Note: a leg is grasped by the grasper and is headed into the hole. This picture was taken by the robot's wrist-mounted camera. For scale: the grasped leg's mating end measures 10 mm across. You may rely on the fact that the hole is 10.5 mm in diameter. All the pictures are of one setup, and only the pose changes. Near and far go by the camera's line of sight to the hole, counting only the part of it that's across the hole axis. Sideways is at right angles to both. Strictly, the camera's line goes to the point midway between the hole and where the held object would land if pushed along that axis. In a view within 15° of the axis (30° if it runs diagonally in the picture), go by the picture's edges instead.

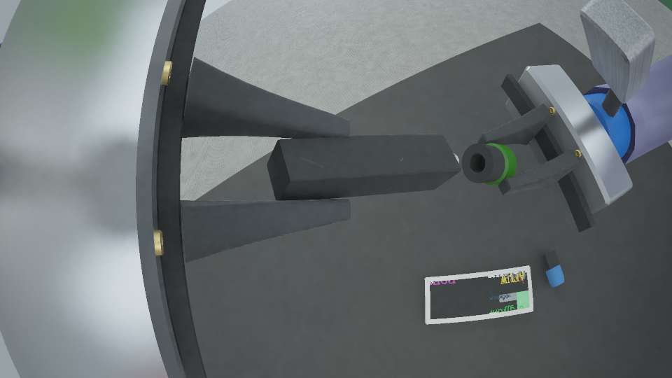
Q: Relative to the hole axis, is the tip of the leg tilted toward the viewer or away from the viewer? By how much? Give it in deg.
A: away, 6.7°

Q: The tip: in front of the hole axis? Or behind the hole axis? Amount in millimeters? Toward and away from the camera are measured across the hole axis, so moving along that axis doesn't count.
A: behind, 5 mm

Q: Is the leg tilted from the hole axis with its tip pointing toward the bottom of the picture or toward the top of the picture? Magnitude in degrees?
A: up, 2.3°
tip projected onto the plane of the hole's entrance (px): (470,162)

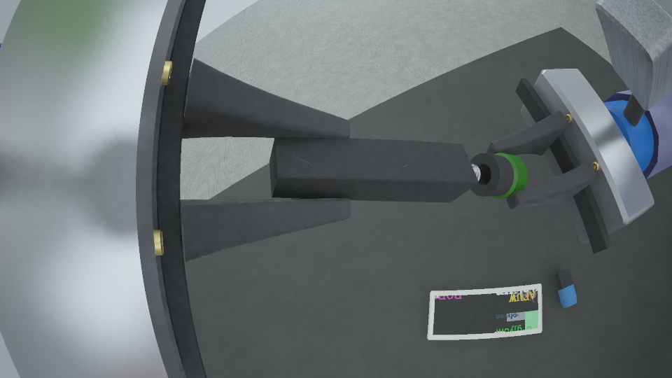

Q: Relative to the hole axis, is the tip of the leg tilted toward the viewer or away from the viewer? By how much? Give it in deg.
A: 0.0°

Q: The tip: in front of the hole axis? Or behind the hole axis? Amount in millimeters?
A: 0 mm

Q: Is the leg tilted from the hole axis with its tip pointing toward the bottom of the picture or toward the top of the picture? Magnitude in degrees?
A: 0.0°
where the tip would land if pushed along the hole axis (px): (482,174)

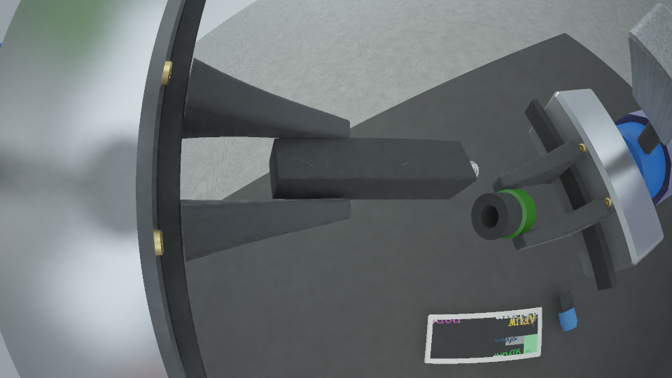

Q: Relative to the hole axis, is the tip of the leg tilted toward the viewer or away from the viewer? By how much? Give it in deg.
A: away, 0.5°

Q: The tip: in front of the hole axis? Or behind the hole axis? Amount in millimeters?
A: behind, 10 mm

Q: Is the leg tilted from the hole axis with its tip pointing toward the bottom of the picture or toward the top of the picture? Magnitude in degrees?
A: up, 1.3°
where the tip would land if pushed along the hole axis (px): (471,170)

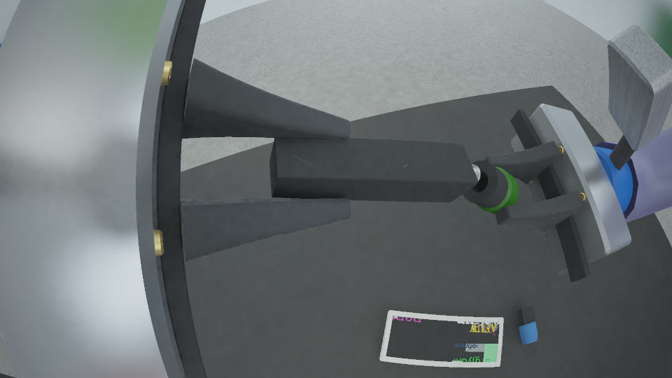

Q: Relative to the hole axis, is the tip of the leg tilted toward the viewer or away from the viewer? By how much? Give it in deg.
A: toward, 3.2°

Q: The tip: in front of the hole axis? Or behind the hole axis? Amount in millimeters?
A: behind, 1 mm

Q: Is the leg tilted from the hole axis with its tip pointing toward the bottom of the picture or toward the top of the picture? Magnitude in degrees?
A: up, 15.4°
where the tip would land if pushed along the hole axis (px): (478,176)
